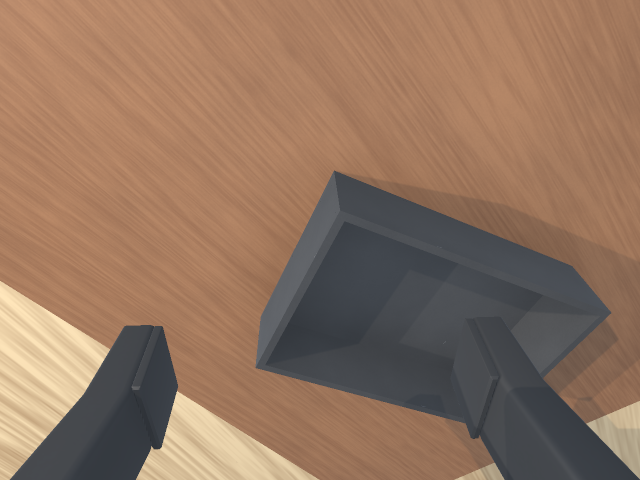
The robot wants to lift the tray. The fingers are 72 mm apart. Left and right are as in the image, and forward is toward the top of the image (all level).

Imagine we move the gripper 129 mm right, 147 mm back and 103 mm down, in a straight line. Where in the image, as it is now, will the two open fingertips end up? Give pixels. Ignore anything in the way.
(460, 386) and (572, 383)

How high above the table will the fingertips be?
20 mm

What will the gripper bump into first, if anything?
The tray

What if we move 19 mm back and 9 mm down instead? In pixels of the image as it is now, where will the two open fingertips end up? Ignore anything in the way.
(191, 377) and (436, 370)

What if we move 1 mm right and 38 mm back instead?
(197, 444) and (438, 436)

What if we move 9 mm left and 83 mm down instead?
(199, 199) and (376, 196)

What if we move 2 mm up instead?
(169, 362) and (458, 354)

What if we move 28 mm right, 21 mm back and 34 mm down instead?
(289, 320) and (497, 315)
